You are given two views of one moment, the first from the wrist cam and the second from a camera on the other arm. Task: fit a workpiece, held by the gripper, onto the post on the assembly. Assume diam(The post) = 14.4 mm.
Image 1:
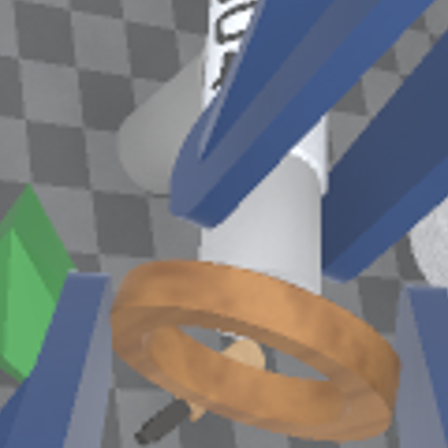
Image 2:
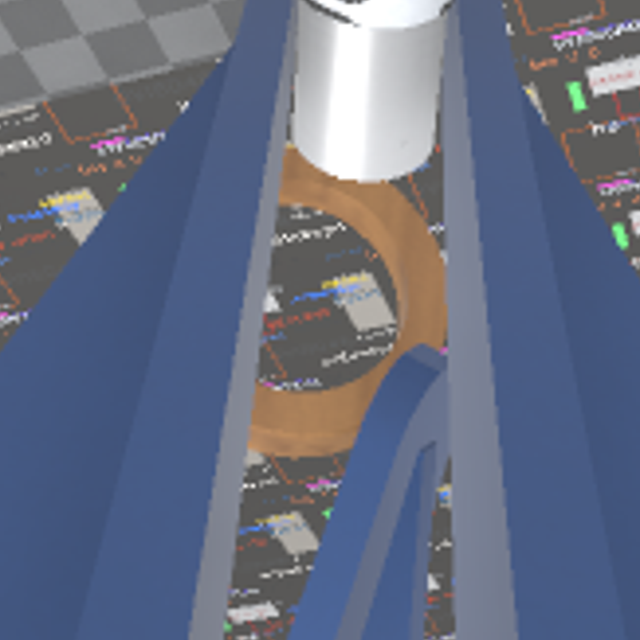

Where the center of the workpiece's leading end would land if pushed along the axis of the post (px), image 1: (262, 246)
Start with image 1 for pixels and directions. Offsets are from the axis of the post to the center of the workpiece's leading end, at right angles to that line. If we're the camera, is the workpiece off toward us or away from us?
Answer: toward us
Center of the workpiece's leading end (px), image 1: (260, 331)
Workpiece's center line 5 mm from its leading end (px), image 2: (290, 302)
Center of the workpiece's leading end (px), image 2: (297, 280)
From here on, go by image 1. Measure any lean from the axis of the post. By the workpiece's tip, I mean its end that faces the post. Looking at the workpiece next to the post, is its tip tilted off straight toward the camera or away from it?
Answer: Its tip is tilted off toward the camera.
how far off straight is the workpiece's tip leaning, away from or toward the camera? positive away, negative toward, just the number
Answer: -14°
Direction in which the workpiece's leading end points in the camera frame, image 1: [0.33, -0.85, 0.42]
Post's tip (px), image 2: (363, 134)
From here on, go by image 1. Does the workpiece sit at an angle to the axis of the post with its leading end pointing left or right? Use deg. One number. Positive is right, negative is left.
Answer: 16
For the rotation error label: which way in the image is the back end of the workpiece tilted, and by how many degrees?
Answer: Left, 16°
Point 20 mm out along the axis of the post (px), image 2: (351, 280)
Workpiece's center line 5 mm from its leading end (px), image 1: (245, 374)
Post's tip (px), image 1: (258, 305)
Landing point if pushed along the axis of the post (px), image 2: (302, 192)
